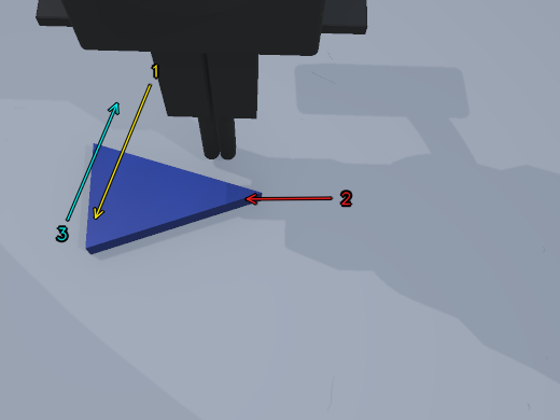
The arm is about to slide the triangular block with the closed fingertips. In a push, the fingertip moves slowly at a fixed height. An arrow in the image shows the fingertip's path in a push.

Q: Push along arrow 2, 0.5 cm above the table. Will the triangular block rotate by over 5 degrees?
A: No
